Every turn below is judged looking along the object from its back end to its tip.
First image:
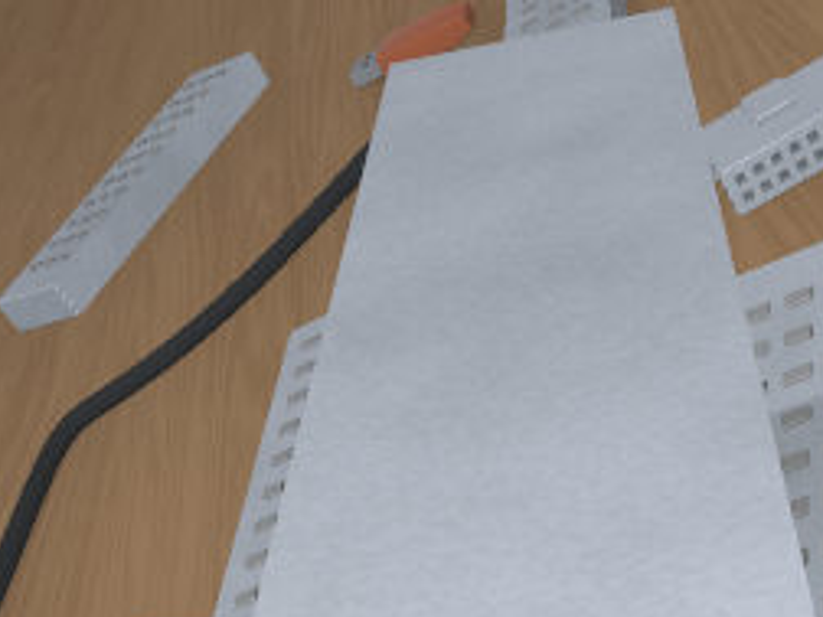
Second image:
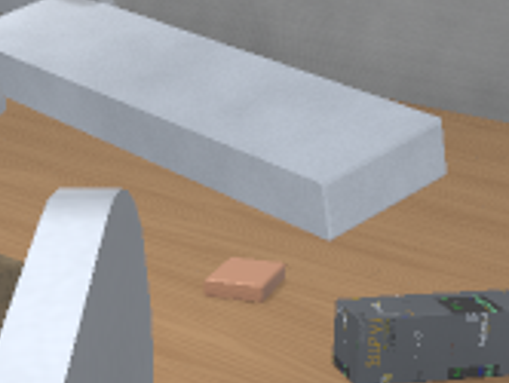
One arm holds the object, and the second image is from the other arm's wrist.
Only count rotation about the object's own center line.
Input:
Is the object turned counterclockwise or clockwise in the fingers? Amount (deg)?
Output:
counterclockwise, 11°
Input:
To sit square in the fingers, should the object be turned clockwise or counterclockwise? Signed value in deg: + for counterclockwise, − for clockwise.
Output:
-11
